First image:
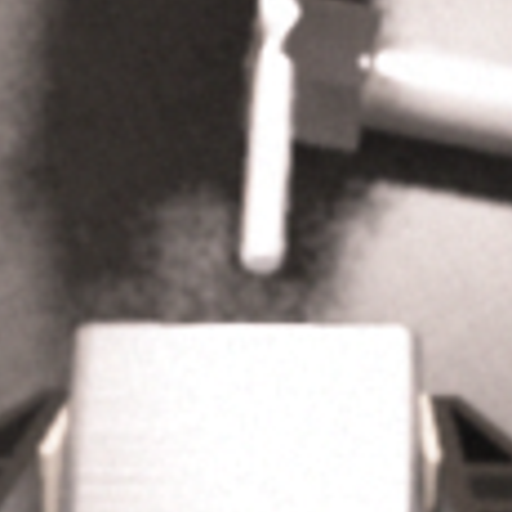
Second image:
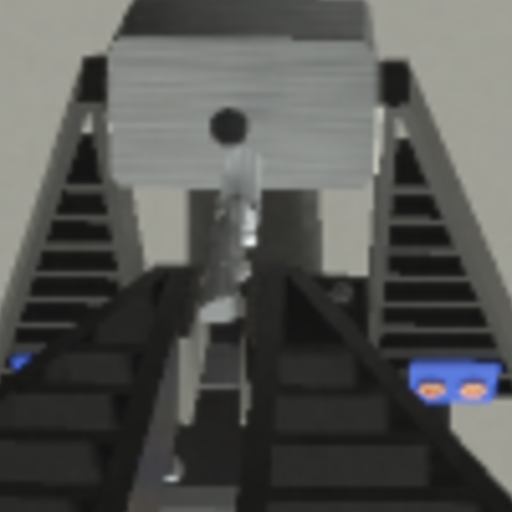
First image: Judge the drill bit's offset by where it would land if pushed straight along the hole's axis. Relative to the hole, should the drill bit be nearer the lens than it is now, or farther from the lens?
Farther

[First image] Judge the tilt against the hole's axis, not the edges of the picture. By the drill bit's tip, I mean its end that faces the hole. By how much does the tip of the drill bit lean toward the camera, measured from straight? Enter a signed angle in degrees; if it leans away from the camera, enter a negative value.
8°

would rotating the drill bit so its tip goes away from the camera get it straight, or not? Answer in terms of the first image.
yes

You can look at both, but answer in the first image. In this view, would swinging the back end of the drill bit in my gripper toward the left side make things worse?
No

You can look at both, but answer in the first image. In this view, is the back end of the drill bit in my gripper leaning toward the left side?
No

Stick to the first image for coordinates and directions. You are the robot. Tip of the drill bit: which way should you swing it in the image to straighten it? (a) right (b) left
a

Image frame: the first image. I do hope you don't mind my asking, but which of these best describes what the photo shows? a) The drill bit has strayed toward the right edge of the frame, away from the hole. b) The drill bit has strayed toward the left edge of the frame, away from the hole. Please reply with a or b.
a
